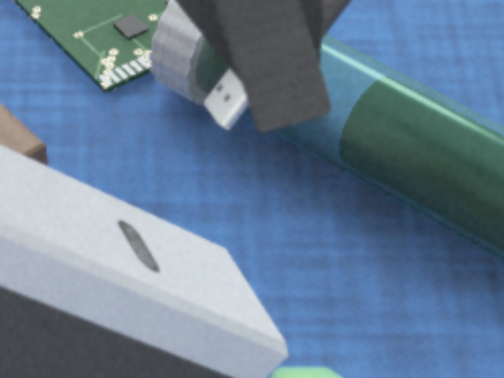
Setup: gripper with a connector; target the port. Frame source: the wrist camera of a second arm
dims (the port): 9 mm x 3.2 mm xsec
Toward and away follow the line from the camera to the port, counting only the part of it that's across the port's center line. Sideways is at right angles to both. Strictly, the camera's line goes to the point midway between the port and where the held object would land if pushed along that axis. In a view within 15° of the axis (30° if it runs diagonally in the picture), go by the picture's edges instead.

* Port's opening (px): (138, 246)
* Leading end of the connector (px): (215, 116)
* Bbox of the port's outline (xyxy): [122, 224, 155, 268]
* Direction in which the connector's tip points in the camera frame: [-0.58, 0.79, 0.19]
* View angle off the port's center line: 71°
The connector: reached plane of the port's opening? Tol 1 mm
No
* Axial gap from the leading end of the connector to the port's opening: 24 mm
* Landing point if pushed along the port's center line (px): (102, 234)
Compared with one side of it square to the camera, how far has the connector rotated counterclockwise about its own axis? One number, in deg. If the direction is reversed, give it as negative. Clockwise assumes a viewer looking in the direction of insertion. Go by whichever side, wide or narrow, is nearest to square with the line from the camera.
26
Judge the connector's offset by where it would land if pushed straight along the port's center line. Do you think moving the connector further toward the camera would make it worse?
Yes
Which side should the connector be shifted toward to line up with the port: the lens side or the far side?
the far side
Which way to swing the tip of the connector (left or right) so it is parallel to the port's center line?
Left
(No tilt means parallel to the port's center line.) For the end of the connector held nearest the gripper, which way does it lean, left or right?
left
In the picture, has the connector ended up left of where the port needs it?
Yes
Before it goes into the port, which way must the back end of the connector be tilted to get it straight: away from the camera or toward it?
The back end must be tilted 6° toward the camera.
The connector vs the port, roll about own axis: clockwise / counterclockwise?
Clockwise
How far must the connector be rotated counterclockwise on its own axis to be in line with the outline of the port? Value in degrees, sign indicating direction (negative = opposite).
21
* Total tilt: 9°
